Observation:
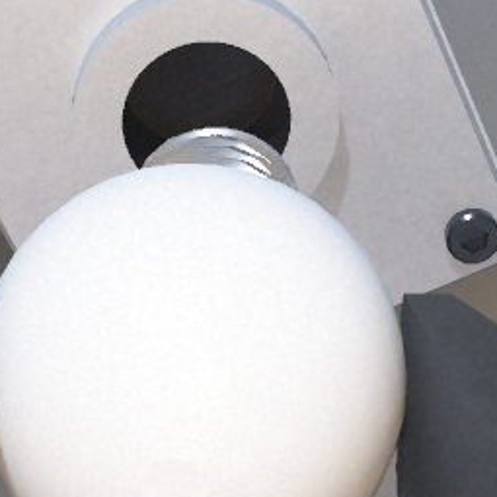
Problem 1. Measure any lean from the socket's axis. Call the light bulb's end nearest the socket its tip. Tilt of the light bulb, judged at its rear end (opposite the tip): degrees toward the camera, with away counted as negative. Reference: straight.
2°
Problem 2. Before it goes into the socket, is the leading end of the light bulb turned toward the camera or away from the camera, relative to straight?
away
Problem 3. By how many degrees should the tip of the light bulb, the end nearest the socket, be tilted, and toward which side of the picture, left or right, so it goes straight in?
6° to the left
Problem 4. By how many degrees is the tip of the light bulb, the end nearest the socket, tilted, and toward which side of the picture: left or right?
6° to the right
